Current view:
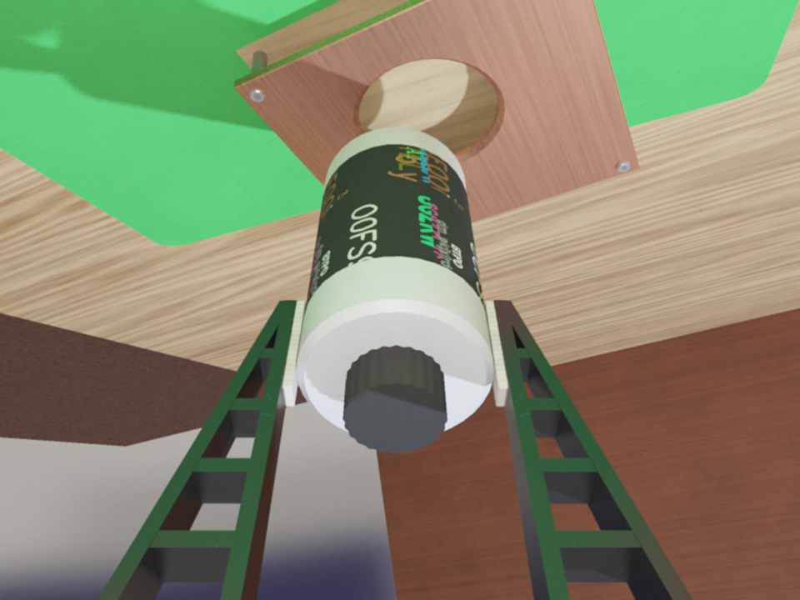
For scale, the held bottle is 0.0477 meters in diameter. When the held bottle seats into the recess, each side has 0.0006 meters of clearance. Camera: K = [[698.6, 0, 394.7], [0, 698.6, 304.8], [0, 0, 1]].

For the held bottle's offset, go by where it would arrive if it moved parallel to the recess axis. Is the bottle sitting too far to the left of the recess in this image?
Yes
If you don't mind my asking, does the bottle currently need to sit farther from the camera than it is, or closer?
closer
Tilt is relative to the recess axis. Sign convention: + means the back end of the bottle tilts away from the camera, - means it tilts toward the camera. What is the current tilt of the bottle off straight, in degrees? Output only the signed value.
-21
